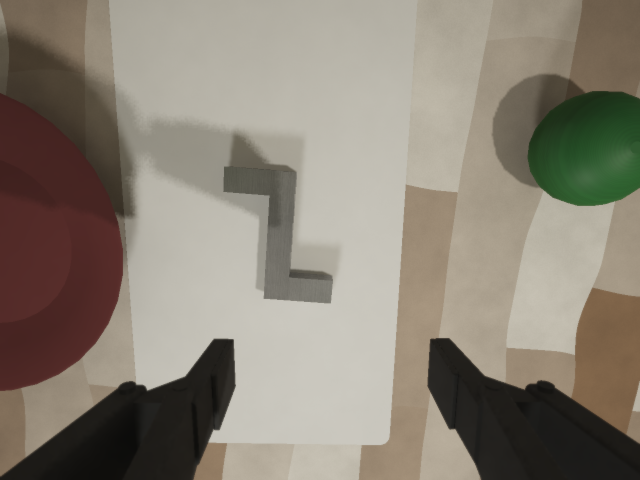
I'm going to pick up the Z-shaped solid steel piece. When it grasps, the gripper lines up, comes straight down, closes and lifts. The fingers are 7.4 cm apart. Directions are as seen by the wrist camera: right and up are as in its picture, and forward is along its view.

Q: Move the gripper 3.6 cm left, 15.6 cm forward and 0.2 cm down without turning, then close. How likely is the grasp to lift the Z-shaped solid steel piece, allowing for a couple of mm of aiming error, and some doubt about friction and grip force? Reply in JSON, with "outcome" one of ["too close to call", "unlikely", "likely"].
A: {"outcome": "unlikely"}

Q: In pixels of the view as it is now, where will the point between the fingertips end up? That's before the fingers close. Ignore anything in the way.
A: (279, 302)

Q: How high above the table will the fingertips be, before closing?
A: 0.6 cm

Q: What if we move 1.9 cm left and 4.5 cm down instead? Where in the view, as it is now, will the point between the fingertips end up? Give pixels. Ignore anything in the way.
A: (282, 479)

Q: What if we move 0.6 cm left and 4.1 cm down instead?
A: (315, 469)

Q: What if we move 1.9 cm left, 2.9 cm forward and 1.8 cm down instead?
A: (288, 383)

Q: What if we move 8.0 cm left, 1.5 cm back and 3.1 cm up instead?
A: (102, 285)

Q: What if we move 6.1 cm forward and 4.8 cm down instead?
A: (328, 415)

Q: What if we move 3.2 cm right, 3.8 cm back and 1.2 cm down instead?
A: (448, 444)

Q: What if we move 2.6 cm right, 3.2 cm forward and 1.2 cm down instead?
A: (384, 366)

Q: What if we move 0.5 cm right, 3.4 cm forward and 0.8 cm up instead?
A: (340, 322)
